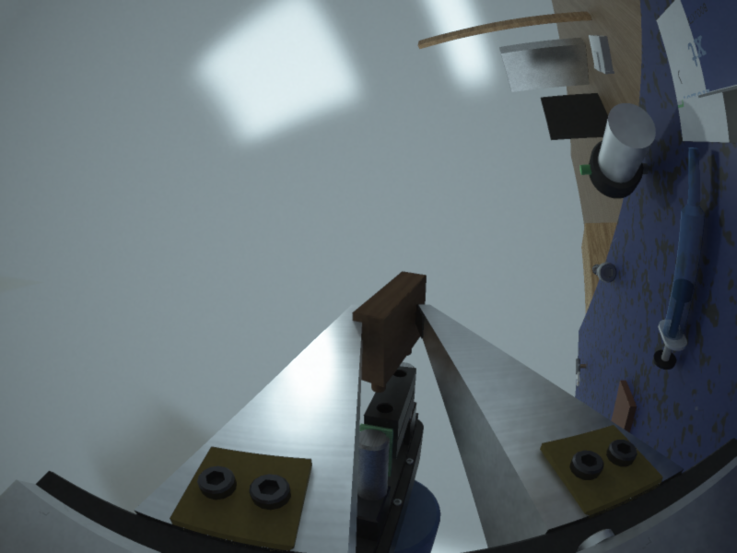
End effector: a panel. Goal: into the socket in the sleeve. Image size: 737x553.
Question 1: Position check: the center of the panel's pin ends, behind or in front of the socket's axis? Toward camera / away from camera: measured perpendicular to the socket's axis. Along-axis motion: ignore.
behind

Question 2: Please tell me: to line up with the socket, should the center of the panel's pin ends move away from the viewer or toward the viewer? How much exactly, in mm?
5.8 mm toward

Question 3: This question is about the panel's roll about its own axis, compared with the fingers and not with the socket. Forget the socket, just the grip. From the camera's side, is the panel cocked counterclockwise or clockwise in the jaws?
clockwise

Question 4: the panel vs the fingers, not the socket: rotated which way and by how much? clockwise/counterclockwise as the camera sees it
clockwise, 28°

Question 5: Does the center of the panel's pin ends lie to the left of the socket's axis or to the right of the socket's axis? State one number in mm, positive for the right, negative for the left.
-0.4

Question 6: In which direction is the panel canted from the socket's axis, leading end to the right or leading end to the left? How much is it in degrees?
1° right

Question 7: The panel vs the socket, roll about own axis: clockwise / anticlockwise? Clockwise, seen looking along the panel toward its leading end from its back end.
clockwise

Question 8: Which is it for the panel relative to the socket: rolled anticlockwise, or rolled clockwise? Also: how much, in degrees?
12° clockwise

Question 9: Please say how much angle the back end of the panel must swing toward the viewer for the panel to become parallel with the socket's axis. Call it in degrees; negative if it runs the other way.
-8

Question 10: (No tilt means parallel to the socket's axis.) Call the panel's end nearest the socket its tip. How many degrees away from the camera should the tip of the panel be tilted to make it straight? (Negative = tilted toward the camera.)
-8°
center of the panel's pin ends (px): (393, 369)
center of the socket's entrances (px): (393, 389)
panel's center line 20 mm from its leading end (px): (393, 335)
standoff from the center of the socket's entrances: 7.5 mm
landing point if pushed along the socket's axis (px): (392, 382)
